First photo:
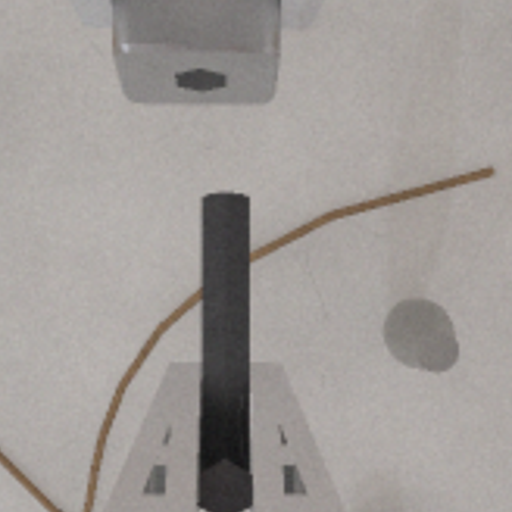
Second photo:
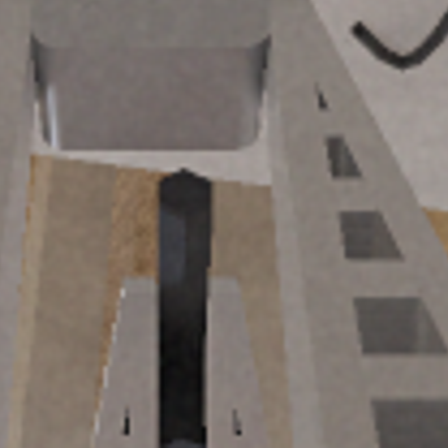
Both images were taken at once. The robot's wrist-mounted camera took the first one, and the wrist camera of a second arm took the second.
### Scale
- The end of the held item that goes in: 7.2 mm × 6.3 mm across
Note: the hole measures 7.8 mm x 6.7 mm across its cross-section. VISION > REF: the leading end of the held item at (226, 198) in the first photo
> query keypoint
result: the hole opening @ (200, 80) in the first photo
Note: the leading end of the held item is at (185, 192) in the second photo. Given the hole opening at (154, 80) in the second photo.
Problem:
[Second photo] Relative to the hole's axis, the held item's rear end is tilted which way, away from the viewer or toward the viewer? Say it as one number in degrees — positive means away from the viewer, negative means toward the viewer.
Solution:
0
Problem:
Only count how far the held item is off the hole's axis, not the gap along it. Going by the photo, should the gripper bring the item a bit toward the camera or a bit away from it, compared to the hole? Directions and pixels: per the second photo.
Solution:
A bit away from the camera, 2.1 mm.
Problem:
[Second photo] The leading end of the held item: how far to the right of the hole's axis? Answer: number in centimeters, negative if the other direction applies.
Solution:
0.35
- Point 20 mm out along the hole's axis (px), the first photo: (199, 226)
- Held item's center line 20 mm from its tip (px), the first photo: (225, 349)
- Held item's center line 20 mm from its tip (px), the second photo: (181, 285)
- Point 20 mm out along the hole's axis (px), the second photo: (153, 191)
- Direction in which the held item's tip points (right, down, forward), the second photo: [0.00, -0.66, -0.76]
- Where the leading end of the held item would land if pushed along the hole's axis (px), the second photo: (188, 97)
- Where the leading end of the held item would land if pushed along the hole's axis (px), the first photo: (226, 73)
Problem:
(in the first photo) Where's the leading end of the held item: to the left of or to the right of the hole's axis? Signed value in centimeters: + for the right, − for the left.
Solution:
0.35
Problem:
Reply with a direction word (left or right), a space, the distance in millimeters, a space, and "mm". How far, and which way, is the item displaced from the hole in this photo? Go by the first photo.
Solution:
right 3.5 mm
